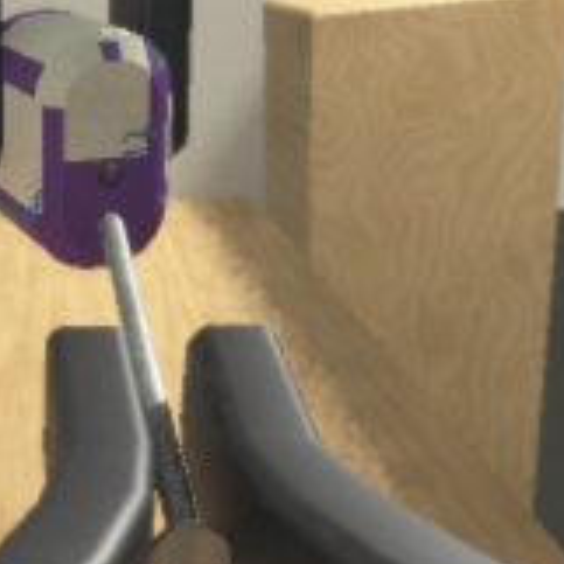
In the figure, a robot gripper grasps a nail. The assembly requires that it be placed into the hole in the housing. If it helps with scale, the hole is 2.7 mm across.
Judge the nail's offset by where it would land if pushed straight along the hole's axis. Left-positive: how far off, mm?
1 mm
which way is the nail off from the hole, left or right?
left
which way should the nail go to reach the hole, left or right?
right
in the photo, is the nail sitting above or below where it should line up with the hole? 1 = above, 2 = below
2
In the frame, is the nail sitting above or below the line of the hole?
Below
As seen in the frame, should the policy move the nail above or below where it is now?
Above
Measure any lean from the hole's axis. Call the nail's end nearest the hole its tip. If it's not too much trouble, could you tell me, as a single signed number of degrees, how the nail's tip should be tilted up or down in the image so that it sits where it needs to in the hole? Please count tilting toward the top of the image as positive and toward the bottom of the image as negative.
-6°
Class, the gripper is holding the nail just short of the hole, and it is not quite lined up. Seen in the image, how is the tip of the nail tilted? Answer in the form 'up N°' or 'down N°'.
up 6°
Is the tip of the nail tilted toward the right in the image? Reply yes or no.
yes
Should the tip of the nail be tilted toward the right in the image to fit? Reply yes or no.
no
